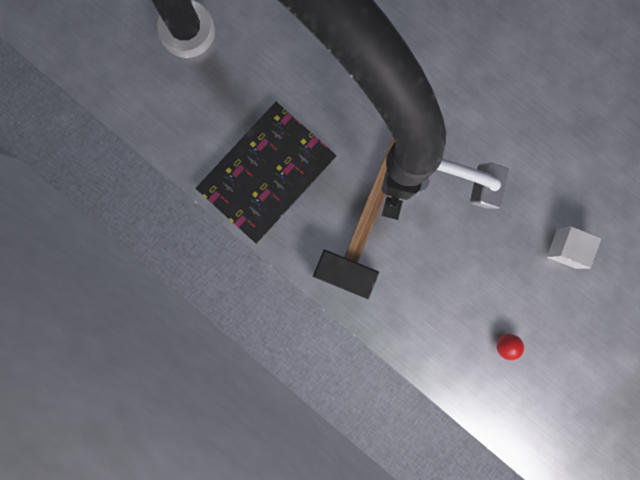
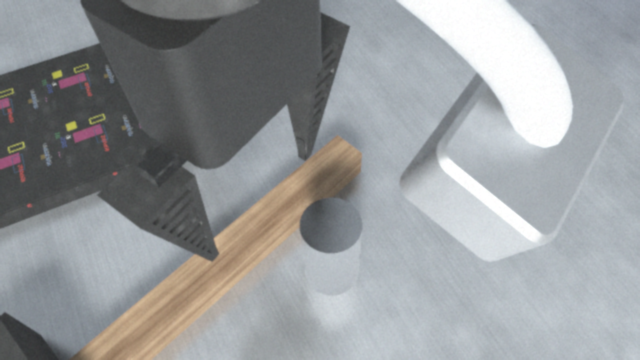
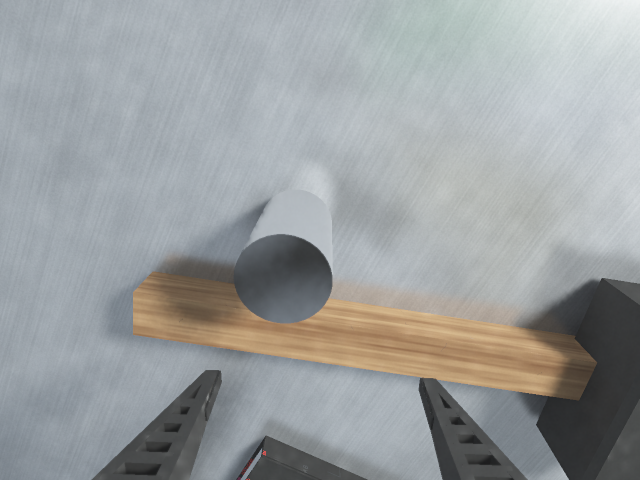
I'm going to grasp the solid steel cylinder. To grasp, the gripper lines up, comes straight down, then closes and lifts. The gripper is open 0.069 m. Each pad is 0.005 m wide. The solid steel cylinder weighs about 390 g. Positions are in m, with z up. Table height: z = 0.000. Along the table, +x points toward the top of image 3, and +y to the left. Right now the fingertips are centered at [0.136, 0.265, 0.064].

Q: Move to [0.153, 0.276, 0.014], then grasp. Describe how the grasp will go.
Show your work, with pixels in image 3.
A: Open fingertips: [220, 270] and [374, 275]
Their height above the table: 0.014 m
Way in: clear.
The fingers overlap it by 0.045 m from their tips.
They meet a corner or a slope.
That's too steep for friction to hold.
Answer: It slips out as the fingers close.
